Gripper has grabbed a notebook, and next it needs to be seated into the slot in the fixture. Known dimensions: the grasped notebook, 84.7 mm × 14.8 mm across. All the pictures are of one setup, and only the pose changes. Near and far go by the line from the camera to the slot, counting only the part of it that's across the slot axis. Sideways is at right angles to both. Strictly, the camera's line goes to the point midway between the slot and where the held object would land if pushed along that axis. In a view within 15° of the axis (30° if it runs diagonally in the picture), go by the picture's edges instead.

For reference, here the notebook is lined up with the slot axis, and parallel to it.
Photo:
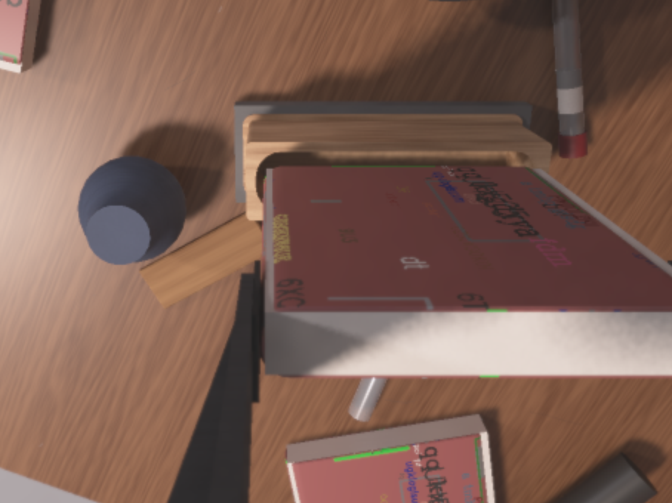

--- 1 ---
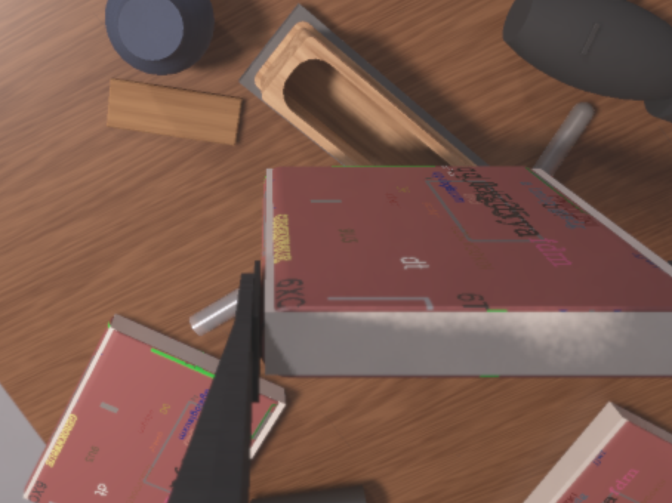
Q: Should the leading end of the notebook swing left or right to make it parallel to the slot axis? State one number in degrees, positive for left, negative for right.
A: 2
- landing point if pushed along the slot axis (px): (384, 164)
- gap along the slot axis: 29.1 mm

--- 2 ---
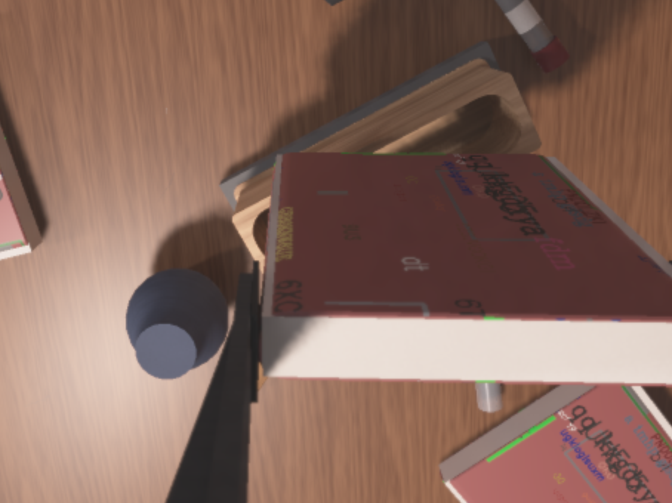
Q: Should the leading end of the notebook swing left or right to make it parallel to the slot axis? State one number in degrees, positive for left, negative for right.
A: 0
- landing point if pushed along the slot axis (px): (409, 173)
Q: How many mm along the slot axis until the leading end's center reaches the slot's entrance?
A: Hard to tell when looking along the axis: about 0 to 23 mm. A look from the side would settle it.

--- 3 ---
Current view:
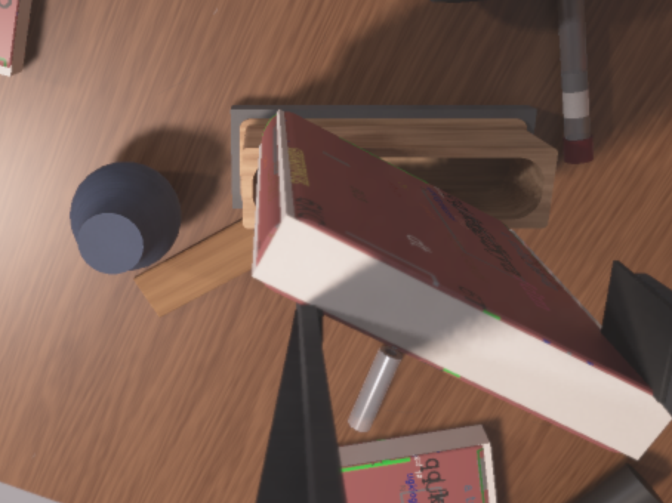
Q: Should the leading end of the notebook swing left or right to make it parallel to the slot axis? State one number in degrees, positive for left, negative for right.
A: 0
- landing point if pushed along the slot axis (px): (387, 188)
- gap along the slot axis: 0.2 mm
